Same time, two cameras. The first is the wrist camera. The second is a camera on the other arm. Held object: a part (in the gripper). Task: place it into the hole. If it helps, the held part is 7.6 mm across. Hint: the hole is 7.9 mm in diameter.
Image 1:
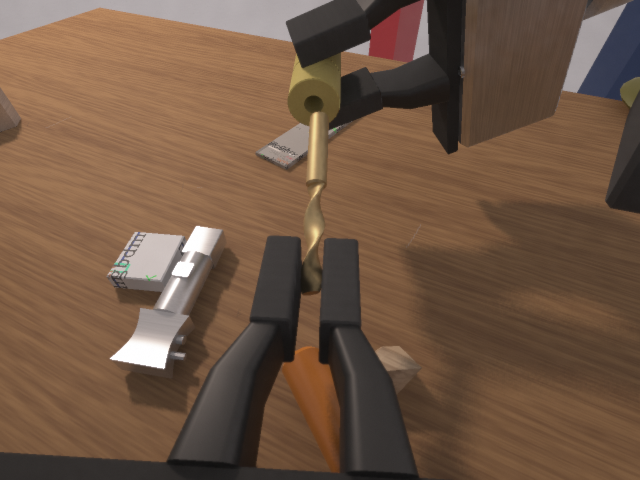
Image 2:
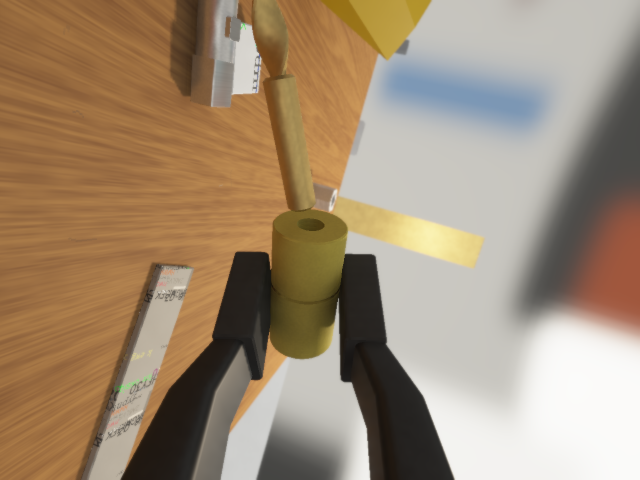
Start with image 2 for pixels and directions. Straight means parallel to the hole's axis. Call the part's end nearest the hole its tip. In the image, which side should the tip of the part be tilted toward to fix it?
Left
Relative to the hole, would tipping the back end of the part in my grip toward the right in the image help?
Yes
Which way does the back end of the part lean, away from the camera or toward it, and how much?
Away from the camera, 4 degrees.
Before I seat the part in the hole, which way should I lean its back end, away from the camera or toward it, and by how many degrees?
Toward the camera, by 4 degrees.
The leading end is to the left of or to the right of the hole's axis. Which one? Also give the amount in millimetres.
2.7 mm left
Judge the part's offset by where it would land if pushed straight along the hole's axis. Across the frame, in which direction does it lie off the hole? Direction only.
left
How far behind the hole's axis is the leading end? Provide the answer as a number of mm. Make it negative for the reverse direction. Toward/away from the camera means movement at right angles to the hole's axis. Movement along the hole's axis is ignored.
-1.9
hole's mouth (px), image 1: [313, 104]
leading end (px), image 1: [319, 117]
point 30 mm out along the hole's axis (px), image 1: [308, 151]
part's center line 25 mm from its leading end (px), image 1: [317, 169]
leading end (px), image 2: [302, 207]
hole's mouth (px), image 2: [310, 224]
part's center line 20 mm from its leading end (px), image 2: [288, 131]
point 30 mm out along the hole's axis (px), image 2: [320, 112]
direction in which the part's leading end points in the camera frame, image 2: [0.15, 0.89, 0.42]
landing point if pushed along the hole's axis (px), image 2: [300, 226]
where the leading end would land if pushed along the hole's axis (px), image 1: [320, 109]
